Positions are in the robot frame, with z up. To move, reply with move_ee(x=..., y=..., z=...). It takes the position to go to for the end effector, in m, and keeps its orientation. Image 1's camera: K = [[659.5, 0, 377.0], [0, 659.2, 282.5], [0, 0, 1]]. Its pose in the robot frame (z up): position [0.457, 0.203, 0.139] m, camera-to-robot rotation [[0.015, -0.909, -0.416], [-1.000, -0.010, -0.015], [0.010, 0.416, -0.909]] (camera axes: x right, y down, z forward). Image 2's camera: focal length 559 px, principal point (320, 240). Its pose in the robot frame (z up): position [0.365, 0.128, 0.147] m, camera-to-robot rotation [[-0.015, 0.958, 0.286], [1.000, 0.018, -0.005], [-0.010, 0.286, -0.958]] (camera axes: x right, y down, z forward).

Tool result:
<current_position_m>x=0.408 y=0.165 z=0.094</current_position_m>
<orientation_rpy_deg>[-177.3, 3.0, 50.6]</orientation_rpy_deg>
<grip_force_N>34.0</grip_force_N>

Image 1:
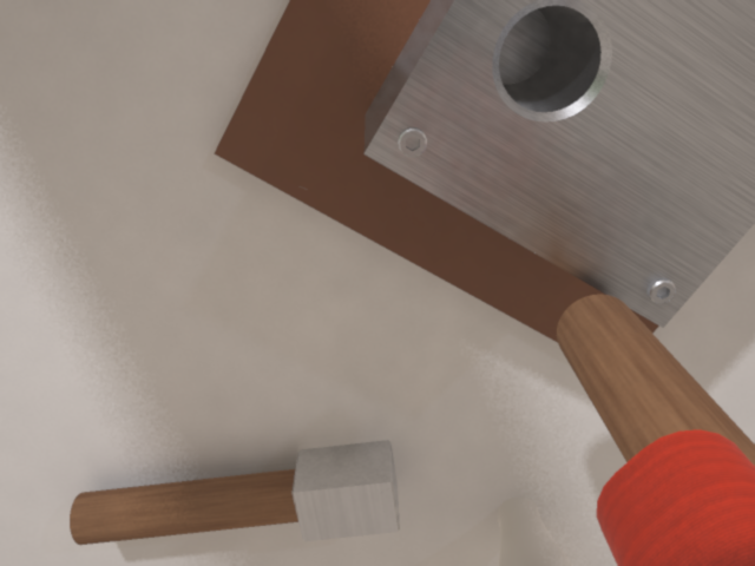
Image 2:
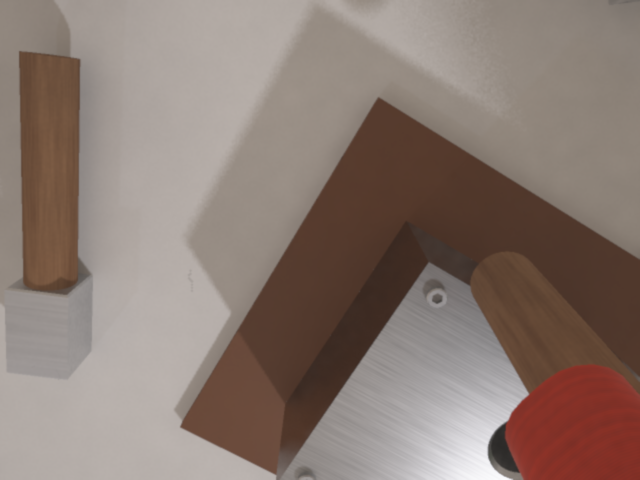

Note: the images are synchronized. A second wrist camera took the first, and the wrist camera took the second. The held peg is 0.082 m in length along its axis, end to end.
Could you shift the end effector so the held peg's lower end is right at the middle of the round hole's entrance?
move_ee(x=0.450, y=0.176, z=0.089)
